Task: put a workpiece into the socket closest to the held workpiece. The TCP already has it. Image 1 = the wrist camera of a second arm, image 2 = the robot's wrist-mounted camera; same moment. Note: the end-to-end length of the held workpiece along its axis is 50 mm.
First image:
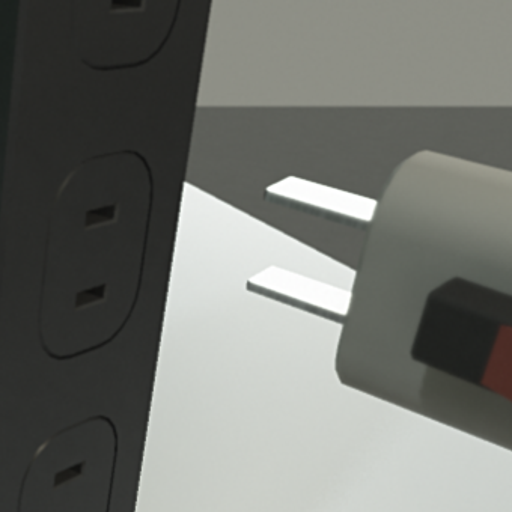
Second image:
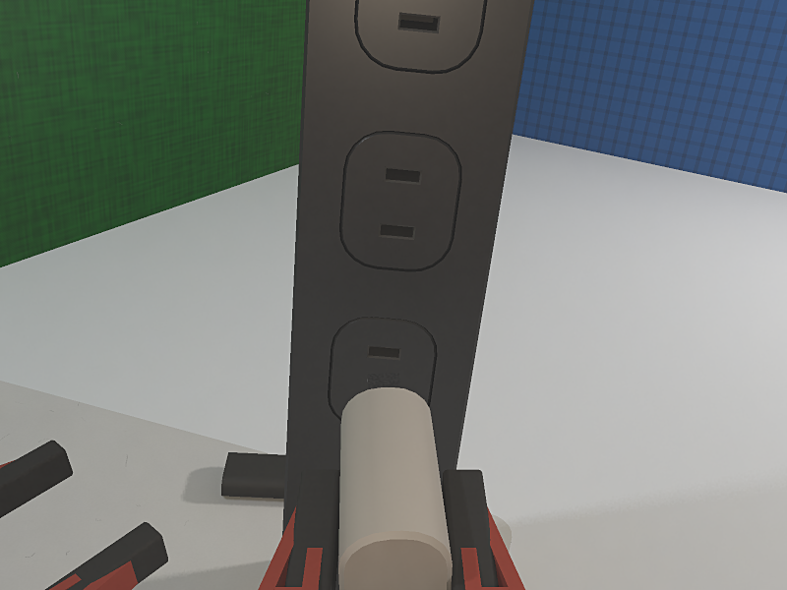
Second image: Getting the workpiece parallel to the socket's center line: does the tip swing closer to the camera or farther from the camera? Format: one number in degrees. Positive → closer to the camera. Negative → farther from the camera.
-4.0
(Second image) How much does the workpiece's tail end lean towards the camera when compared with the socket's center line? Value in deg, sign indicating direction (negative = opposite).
-4.0
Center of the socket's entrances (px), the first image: [97, 256]
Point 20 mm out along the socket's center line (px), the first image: [213, 294]
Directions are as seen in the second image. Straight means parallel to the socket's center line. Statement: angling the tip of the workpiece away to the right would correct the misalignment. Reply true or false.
true
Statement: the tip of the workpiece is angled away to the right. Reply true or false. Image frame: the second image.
false
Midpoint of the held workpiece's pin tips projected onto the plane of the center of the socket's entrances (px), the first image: [104, 190]
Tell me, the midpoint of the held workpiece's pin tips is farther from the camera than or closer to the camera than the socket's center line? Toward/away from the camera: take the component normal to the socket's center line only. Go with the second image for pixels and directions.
Closer
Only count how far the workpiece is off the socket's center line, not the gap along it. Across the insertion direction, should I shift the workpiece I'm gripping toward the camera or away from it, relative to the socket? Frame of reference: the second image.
I should shift it away from the camera.
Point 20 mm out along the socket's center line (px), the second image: [380, 424]
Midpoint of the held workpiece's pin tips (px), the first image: [265, 233]
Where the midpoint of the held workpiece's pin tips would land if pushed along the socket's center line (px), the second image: [384, 338]
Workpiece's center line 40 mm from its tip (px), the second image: [392, 556]
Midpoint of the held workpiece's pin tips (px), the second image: [383, 400]
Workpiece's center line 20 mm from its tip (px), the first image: [418, 283]
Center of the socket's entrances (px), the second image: [381, 375]
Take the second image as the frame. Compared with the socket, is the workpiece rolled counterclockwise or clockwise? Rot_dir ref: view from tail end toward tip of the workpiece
Counterclockwise
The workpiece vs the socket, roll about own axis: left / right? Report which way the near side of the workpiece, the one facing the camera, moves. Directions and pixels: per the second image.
Left
